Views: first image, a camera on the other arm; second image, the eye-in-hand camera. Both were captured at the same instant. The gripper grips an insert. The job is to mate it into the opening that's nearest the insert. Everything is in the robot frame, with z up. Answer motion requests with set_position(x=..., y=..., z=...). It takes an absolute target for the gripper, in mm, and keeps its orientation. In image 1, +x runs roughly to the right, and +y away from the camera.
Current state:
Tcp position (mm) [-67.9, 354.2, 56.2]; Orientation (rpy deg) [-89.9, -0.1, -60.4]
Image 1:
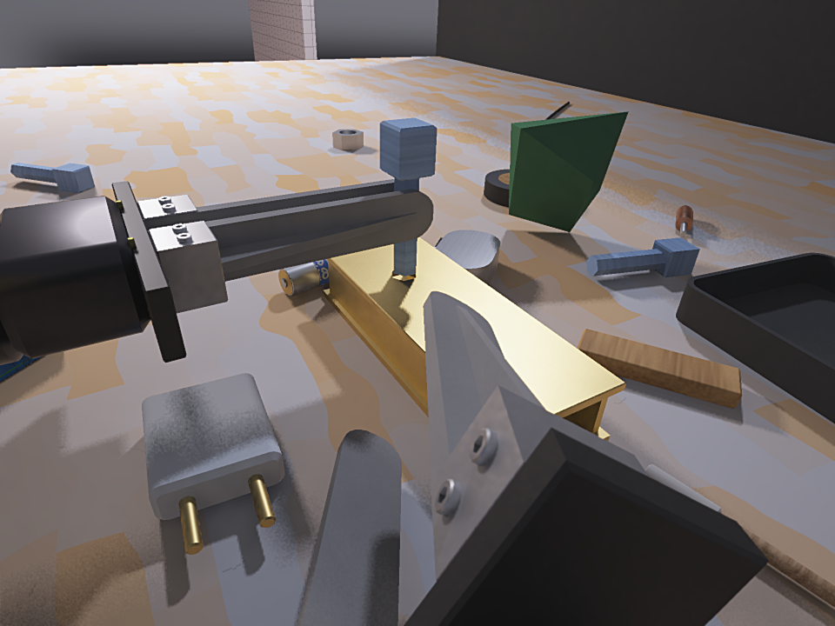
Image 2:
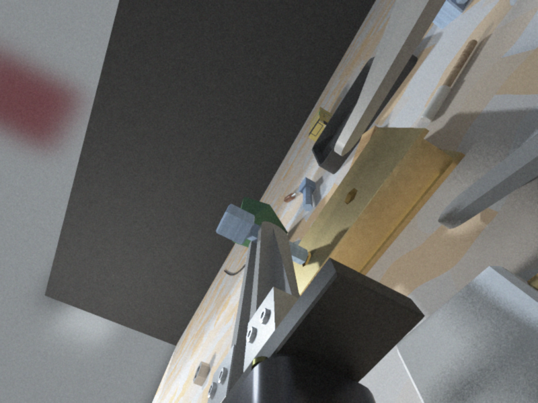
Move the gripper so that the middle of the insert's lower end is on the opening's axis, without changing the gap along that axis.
set_position(x=-68.2, y=354.3, z=56.2)

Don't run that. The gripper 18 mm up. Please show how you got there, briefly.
Now at [-67.9, 354.2, 56.2]
Move by [0.0, 0.0, 18.0]
x: -67.9 + 0.0 = -67.9
y: 354.2 + 0.0 = 354.2
z: 56.2 + 18.0 = 74.2
=> set_position(x=-67.9, y=354.2, z=74.2)
